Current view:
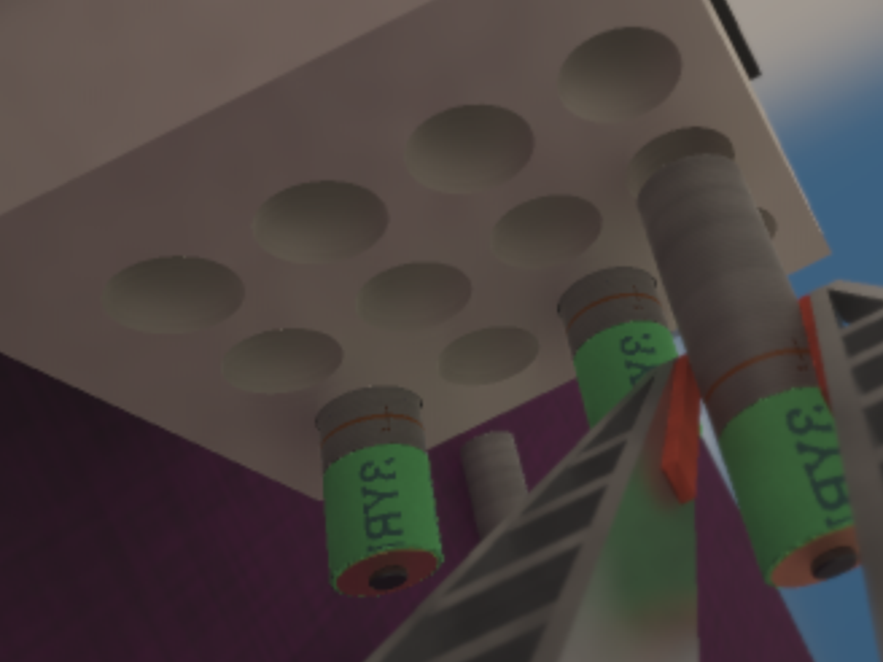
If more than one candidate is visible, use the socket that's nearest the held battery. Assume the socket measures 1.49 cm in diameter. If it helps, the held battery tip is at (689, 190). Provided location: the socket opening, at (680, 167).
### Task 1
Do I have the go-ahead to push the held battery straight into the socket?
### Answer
Yes. It's lined up and straight, so push it straight in.
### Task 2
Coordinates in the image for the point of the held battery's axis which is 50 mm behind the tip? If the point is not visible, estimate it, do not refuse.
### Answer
(831, 556)
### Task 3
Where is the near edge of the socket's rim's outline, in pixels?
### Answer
(667, 132)
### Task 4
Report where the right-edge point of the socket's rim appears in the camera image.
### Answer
(733, 147)
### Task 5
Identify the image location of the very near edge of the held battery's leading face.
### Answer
(676, 157)
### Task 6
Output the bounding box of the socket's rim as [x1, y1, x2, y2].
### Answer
[625, 126, 734, 205]
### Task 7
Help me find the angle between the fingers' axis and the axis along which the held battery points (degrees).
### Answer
43.7 degrees
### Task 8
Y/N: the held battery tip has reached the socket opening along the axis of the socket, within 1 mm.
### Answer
no
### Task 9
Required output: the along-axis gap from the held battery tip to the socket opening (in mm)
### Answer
4 mm
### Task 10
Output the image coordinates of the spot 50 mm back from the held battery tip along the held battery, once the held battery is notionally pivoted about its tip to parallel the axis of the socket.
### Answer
(831, 556)
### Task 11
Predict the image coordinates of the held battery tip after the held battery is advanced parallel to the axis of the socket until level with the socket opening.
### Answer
(680, 167)
